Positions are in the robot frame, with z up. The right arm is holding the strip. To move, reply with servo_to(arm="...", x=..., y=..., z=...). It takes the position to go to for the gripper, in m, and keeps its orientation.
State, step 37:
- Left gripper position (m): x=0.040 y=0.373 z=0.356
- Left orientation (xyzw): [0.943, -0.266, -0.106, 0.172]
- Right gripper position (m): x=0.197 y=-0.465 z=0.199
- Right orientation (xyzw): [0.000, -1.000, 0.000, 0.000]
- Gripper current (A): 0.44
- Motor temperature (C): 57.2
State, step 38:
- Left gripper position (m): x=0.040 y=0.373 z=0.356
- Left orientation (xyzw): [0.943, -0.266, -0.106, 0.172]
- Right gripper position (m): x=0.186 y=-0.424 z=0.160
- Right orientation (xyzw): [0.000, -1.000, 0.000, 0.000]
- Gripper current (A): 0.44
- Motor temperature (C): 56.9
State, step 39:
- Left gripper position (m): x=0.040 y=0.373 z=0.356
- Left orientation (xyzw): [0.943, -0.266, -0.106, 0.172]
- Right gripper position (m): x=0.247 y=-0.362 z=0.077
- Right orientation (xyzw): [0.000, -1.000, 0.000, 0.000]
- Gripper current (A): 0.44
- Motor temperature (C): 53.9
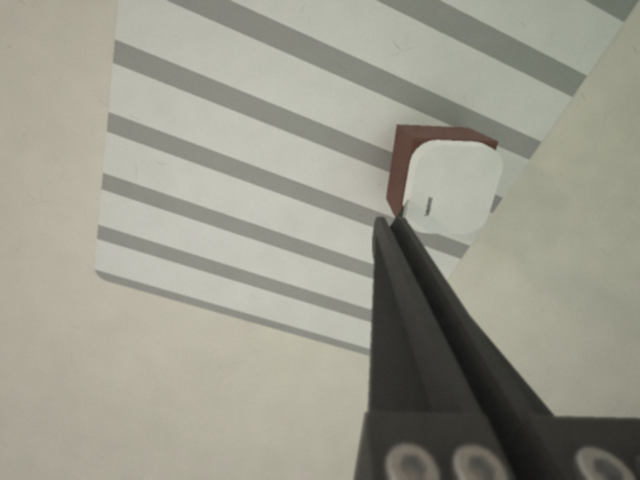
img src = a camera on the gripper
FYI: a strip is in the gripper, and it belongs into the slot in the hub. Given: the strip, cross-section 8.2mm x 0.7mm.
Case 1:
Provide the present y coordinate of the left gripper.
0.373 m

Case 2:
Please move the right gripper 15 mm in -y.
servo_to(arm="right", x=0.247, y=-0.377, z=0.077)

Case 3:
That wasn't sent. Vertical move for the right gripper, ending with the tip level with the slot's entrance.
servo_to(arm="right", x=0.247, y=-0.362, z=0.077)

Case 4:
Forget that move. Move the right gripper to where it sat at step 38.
servo_to(arm="right", x=0.186, y=-0.424, z=0.160)
